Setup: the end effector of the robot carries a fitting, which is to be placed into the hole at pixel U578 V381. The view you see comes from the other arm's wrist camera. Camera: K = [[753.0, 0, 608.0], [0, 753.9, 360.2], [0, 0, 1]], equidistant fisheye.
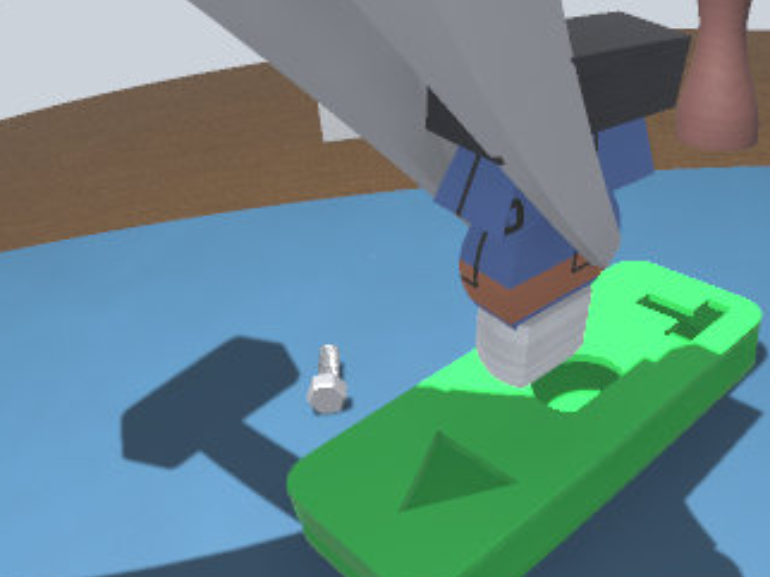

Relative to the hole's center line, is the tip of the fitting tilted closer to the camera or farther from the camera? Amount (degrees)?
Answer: Farther, 4.6°
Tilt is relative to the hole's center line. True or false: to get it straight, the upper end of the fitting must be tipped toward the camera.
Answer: False
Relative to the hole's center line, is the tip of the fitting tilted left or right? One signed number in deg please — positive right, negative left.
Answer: -8.6
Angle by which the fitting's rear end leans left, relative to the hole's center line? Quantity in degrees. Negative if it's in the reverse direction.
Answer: -8.6
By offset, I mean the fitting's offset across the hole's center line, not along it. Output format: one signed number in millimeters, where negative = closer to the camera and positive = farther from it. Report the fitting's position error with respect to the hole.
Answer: -23.7
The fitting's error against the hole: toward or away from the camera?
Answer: Toward
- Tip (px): (529, 356)
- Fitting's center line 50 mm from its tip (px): (552, 182)
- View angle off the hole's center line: 52.9°
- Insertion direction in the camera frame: [0.00, 0.81, 0.58]
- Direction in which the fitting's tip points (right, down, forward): [-0.16, 0.76, 0.63]
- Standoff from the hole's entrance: 26.8 mm
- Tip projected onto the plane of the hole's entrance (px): (535, 434)
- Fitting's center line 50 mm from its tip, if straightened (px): (518, 174)
